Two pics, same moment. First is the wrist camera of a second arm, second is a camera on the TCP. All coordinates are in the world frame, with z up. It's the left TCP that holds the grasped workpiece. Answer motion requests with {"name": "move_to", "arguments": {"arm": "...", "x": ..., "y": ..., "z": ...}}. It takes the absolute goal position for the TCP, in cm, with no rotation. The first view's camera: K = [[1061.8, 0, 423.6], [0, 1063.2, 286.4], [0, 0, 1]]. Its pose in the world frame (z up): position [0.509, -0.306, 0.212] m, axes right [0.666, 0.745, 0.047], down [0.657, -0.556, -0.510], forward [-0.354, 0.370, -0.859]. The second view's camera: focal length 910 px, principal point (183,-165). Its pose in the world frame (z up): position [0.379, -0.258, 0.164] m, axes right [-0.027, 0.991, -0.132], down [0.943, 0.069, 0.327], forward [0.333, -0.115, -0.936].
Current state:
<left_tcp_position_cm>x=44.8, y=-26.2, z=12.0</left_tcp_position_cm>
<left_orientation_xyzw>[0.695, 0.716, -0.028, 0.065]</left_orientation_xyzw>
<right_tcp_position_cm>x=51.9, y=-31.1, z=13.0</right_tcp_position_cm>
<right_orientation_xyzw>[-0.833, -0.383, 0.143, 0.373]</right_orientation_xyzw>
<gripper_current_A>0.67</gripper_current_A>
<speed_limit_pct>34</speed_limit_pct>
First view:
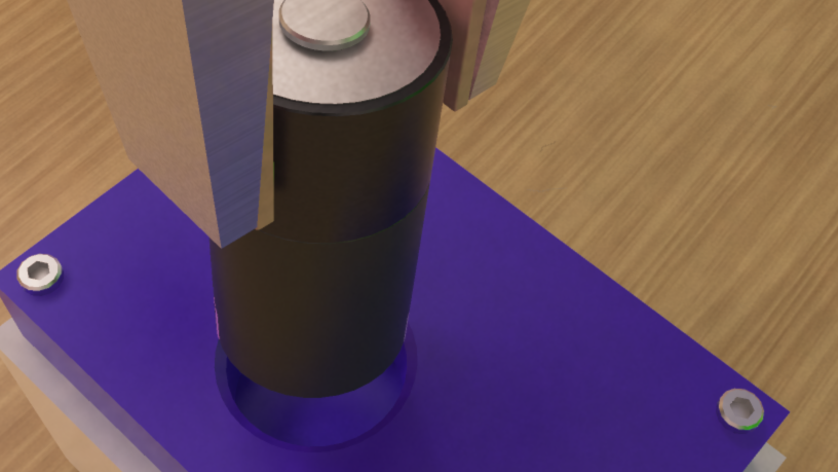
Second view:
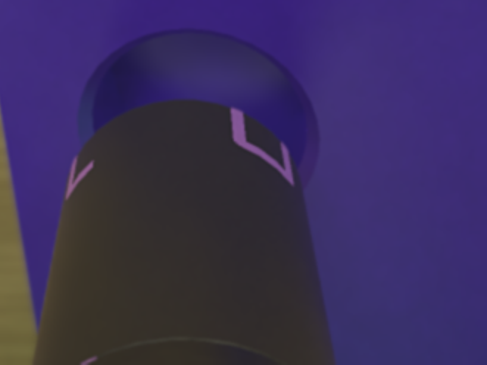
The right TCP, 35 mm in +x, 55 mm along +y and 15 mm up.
{"name": "move_to", "arguments": {"arm": "right", "x": 55.4, "y": -25.6, "z": 14.5}}
